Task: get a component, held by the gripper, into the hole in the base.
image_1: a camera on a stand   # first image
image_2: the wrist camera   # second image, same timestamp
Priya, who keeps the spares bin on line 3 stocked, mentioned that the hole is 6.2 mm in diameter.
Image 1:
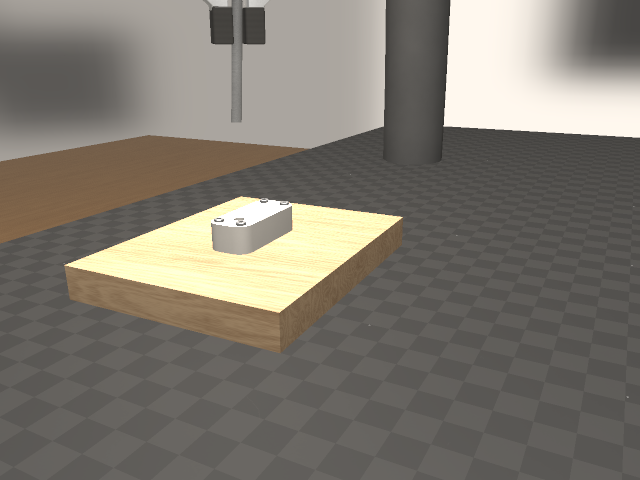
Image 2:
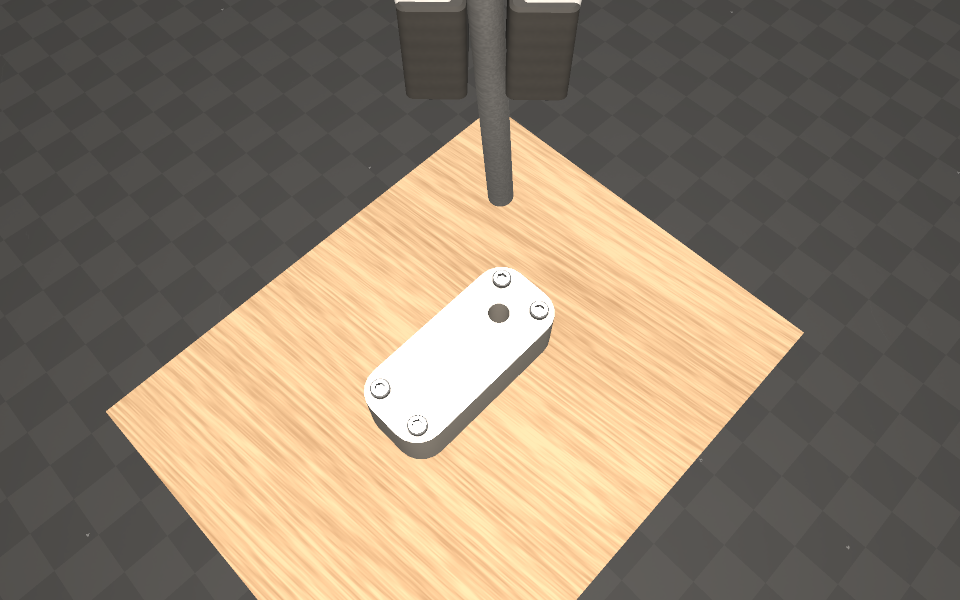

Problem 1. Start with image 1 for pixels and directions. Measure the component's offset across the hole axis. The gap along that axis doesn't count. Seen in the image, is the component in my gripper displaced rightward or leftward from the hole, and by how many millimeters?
Rightward, 1.2 mm

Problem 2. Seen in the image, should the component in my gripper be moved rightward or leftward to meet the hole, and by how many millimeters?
Leftward, 1.2 mm

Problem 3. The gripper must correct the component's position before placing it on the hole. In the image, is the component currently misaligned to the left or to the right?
To the right

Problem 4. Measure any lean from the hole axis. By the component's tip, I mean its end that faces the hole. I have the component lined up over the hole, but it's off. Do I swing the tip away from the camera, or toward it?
Away from the camera.

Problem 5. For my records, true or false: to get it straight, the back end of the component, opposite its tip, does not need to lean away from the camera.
True

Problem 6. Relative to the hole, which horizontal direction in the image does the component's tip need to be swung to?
Right

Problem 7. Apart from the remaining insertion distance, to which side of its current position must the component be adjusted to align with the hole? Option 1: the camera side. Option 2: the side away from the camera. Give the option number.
2
